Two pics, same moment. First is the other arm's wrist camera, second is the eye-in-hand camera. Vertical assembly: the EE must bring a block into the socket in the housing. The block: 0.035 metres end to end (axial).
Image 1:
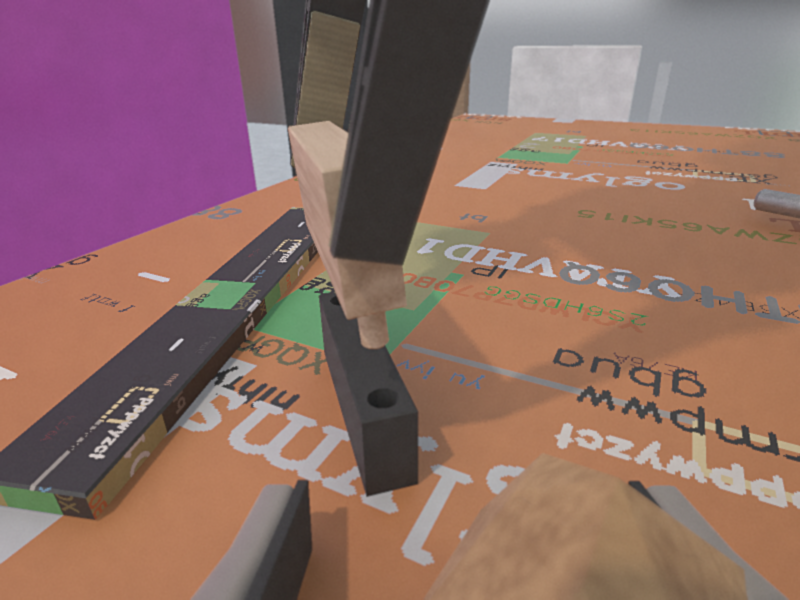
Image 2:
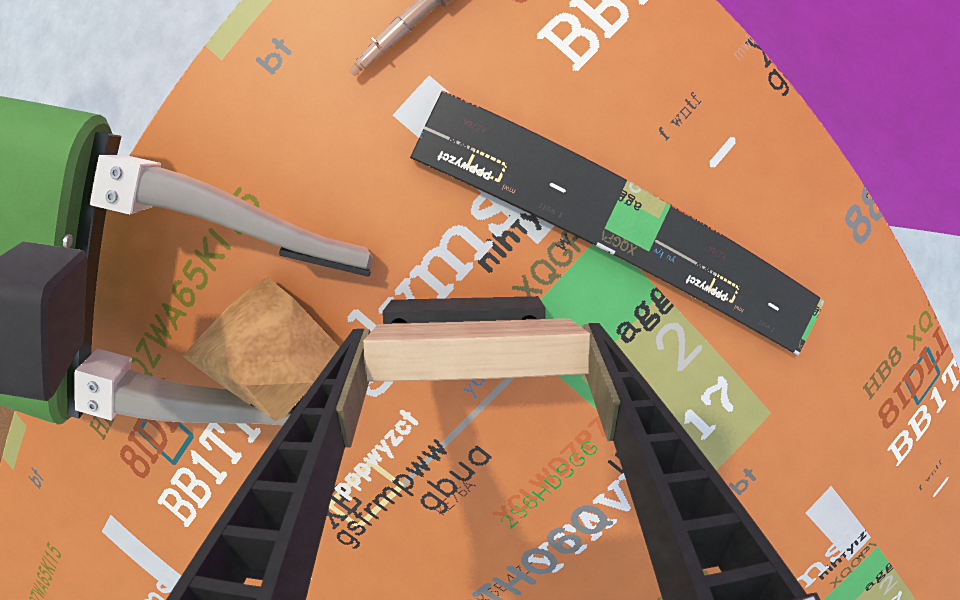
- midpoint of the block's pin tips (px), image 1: (352, 297)
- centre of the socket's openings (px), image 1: (359, 341)
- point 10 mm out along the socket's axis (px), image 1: (356, 303)
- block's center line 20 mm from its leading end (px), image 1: (339, 213)
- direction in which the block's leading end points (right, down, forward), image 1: [0.10, 0.89, 0.45]
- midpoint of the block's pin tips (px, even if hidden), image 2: (473, 332)
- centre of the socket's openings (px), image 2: (464, 325)
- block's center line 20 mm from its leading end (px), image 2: (475, 346)
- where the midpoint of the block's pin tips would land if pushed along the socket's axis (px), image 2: (473, 324)
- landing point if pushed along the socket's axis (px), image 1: (355, 334)
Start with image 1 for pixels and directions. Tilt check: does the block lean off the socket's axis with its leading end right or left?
right
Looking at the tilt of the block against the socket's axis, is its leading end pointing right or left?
right
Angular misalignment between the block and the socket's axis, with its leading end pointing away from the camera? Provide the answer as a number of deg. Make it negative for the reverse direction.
-1.2
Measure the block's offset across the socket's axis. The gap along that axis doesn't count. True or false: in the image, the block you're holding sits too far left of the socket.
True
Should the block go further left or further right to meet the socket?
right
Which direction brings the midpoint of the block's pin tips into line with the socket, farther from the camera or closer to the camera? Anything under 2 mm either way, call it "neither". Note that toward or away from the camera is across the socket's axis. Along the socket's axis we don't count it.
closer
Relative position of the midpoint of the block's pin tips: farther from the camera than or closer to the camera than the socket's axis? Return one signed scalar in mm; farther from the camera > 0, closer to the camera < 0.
3.0
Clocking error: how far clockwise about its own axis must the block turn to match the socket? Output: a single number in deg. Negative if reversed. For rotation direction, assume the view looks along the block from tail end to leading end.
0.0
